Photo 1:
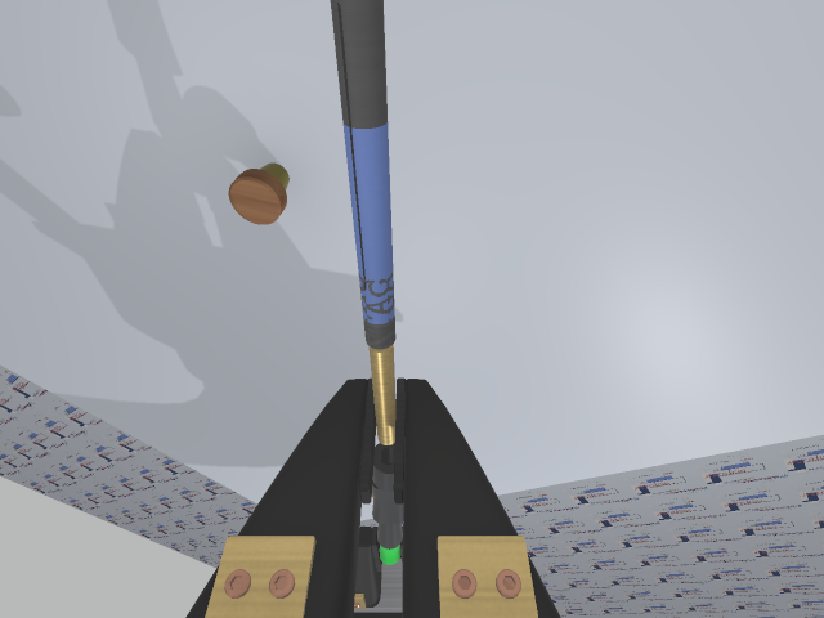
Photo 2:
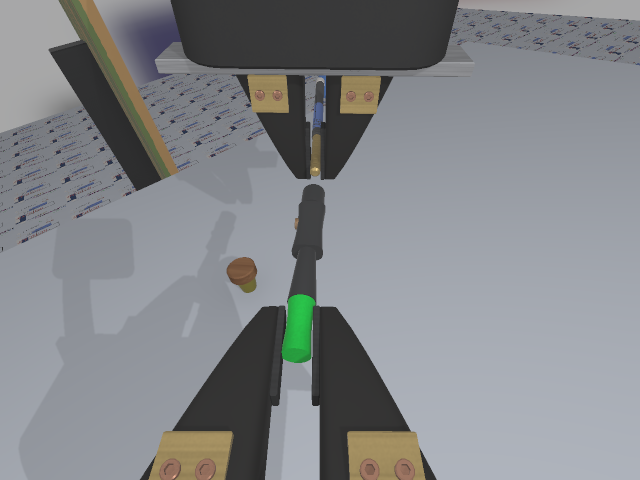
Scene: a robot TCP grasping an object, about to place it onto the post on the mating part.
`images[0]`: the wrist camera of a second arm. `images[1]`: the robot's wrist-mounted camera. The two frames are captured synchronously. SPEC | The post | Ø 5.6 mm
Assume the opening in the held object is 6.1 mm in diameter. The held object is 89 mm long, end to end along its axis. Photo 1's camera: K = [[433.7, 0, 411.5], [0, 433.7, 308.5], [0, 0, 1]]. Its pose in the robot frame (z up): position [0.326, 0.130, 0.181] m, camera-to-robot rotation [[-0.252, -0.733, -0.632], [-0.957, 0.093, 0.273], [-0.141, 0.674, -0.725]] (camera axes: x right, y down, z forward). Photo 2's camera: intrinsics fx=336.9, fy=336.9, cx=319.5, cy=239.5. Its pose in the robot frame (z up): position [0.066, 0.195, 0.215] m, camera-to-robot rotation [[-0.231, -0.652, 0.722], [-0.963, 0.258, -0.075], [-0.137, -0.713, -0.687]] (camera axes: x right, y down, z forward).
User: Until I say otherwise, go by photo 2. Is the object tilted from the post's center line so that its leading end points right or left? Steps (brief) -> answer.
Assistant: Leading end at (313, 192)
50 mm back along its center line: (305, 266)
If it were straight, that would be at (309, 265)
The difference has a component of 3.8 px left
At about 2.46 px/mm, that's 3.8 / 2.46 = 1.5 mm
Its back end leans asin(1.5 / 50) = 2° that way, so its leading end points right
Final answer: right
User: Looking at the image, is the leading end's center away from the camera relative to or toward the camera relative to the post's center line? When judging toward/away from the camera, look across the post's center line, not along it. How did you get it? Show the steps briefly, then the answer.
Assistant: Photo 2: leading end at (313, 192), post at (314, 173)
Photo 1: leading end at (389, 455), post at (387, 438)
Let g be the gap along the axis, d the offset away from photo 2's camera, and s the offset to the right in photo 2
s ≈ 0.0 mm
In photo 2 it looks 9.9 mm out along the axis: 0.53 g + 0.85 d = 9.9
In photo 1 it looks 5.3 mm out along the axis: 0.52 g - 0.85 d + 0.04 s = 5.3
Solving: g = 14.5 mm, d = 2.6 mm
Final answer: away
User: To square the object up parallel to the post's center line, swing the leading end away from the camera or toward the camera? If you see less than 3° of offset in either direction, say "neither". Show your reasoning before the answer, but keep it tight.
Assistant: If it were straight, the object would be seen about 36° from end-on
It's seen about 37° from end-on
Its back end leans 37 - 36 = 1° away from the camera, so its leading end points toward the camera
Final answer: neither
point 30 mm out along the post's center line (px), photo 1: (391, 486)
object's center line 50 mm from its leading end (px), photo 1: (389, 518)
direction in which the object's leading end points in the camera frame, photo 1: [0.03, -0.73, -0.69]
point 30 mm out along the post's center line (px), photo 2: (312, 207)
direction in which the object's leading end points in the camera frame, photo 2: [0.05, -0.70, 0.71]
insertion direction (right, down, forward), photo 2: [0.02, -0.69, 0.73]
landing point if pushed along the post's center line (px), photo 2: (314, 177)
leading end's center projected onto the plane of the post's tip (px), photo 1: (387, 430)
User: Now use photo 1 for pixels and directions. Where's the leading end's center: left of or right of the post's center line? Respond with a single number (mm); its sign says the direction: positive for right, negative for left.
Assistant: +0.2
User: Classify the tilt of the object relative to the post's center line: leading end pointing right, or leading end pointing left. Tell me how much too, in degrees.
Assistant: right, 2°
